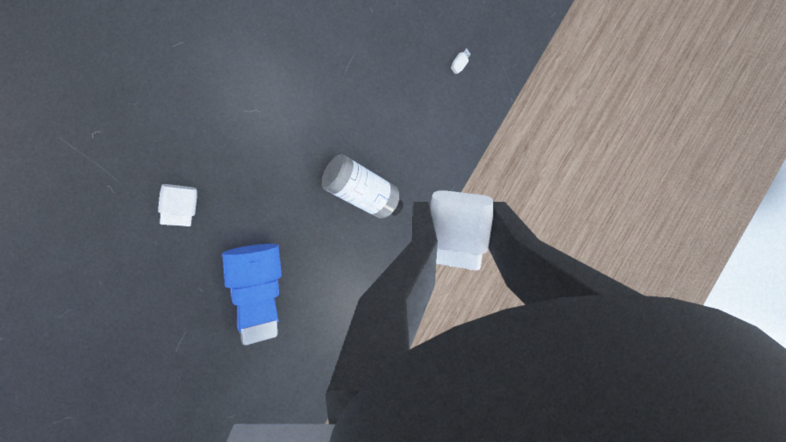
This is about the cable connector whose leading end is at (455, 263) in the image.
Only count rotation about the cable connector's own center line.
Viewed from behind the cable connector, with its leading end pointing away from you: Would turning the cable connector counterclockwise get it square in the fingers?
Yes
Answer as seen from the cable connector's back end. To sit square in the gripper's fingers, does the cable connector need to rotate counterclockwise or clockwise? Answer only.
Counterclockwise
